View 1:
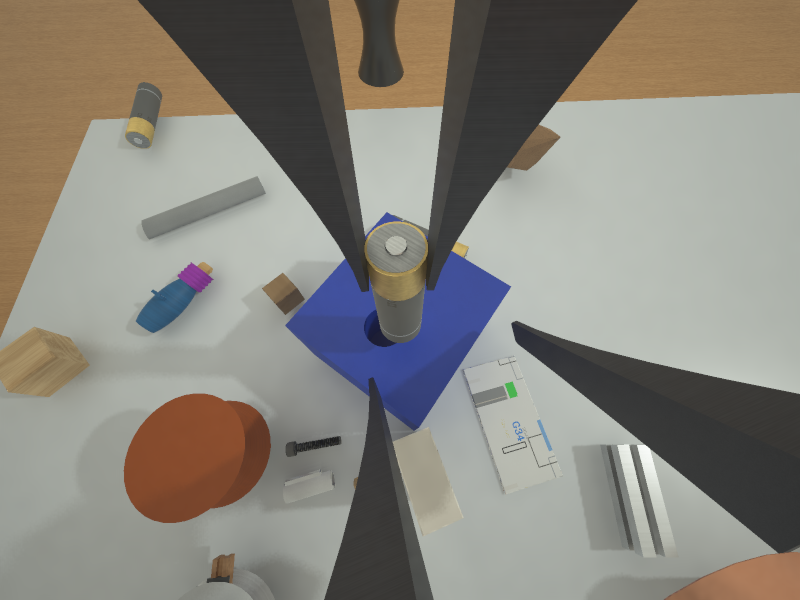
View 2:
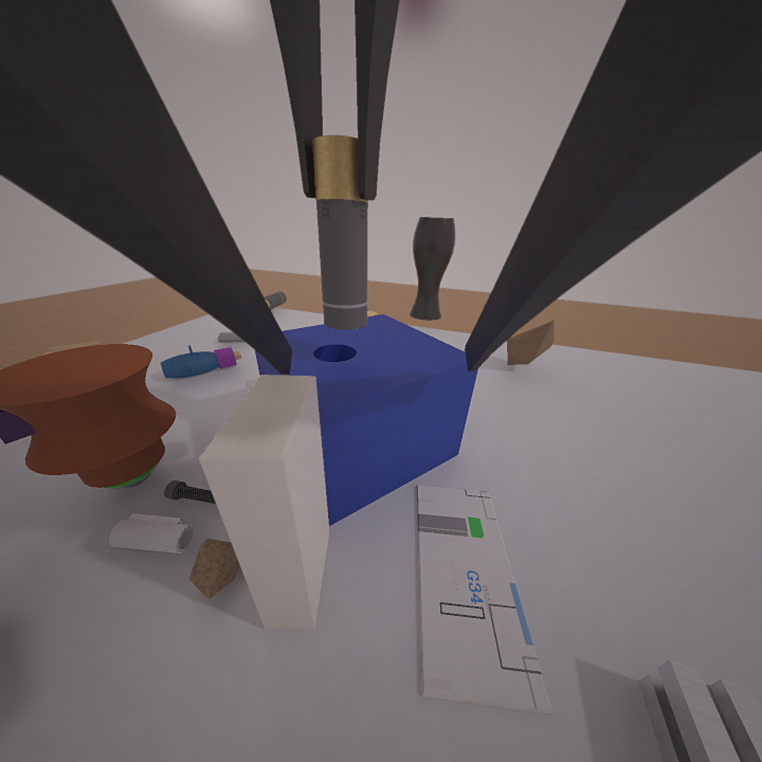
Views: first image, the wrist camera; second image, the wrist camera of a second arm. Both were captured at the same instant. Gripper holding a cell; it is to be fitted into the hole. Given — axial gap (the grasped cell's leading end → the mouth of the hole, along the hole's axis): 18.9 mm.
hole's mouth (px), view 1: [384, 326]
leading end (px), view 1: [400, 323]
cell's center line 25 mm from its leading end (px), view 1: [399, 303]
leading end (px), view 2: [345, 323]
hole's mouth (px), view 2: [335, 352]
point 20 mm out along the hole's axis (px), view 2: [333, 316]
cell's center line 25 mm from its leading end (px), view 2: [344, 269]
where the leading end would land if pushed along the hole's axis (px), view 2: [346, 358]
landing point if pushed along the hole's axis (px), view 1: [400, 334]
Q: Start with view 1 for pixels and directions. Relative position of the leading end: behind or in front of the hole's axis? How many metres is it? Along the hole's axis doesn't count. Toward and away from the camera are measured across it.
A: 0.0051 m in front
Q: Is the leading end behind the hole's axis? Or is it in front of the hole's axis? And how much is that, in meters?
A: 0.0051 m in front
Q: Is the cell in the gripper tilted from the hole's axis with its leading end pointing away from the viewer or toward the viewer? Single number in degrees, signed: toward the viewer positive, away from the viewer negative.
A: 2
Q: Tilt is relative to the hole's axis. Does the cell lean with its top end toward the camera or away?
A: away
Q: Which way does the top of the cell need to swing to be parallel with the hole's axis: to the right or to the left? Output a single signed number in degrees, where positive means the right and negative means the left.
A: 1
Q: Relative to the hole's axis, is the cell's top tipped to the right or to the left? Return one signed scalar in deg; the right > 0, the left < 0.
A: -1
